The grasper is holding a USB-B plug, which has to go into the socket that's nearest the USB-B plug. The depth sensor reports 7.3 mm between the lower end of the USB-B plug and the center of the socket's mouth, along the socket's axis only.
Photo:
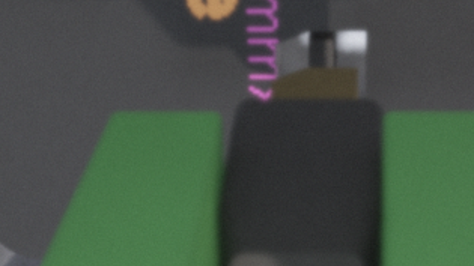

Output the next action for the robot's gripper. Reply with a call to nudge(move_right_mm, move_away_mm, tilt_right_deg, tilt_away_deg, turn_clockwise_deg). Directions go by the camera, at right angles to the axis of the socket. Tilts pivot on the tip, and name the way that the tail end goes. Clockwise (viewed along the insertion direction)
nudge(0.2, 0.1, 0, 0, 0)
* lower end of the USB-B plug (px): [315, 109]
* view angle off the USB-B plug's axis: 25°
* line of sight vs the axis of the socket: 23°
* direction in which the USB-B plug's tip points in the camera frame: [-0.04, -0.44, 0.90]
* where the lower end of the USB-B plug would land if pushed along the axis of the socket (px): [318, 75]
